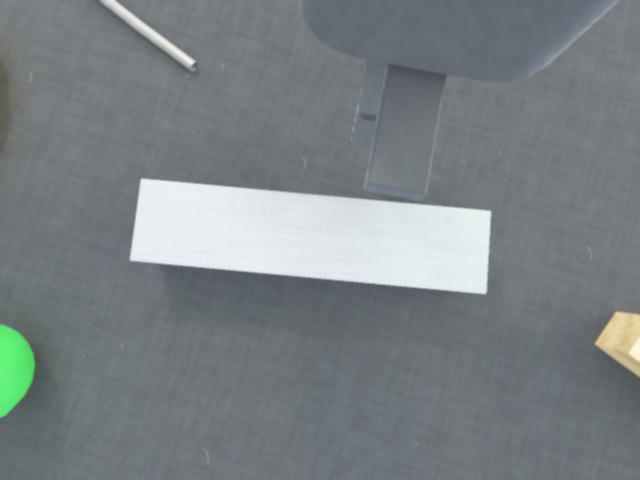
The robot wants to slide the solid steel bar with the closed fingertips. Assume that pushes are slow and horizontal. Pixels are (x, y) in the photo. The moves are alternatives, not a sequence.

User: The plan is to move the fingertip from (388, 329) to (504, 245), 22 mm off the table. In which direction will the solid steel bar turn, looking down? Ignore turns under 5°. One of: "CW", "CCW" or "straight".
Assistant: CCW

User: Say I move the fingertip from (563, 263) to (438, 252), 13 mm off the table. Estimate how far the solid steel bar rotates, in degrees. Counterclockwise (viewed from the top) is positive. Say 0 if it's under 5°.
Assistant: 0

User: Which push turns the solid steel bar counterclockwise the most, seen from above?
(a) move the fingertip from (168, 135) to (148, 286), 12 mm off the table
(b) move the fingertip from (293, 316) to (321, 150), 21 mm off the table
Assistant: (a)

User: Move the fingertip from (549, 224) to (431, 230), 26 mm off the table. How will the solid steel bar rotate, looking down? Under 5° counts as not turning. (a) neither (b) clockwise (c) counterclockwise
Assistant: a

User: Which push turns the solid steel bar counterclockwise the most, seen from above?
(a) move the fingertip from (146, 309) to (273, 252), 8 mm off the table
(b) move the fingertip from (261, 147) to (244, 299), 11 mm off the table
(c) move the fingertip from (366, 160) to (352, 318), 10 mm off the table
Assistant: (b)

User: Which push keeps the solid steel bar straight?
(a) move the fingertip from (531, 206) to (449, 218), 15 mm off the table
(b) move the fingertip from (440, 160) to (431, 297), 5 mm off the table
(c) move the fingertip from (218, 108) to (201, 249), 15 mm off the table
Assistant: (a)
